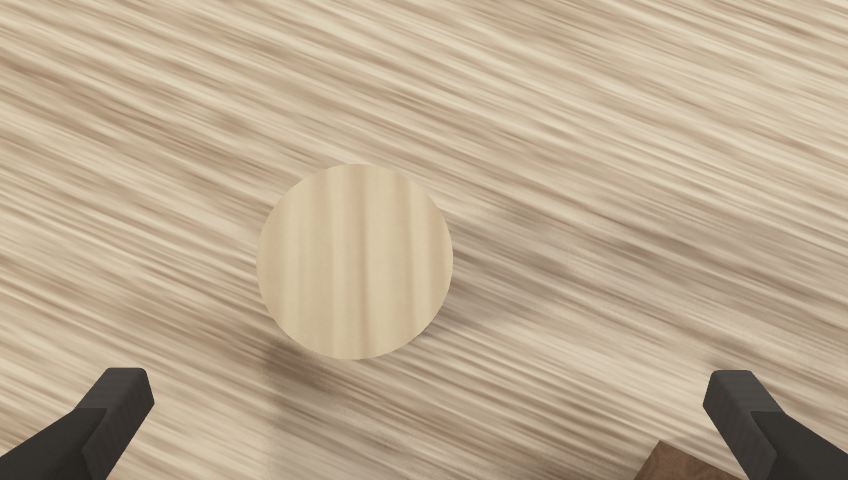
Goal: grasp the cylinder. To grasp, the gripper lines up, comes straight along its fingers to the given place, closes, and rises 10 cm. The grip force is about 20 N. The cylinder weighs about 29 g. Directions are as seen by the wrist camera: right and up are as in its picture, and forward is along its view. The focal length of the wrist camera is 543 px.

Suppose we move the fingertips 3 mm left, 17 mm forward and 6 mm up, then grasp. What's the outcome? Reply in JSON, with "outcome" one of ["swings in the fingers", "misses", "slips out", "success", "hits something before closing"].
{"outcome": "slips out"}

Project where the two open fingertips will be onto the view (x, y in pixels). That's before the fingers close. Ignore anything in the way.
(178, 339) and (655, 341)

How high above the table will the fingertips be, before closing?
26 mm

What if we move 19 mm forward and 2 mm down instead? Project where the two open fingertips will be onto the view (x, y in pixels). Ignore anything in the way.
(191, 374) and (663, 376)

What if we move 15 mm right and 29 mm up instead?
(228, 238) and (782, 239)
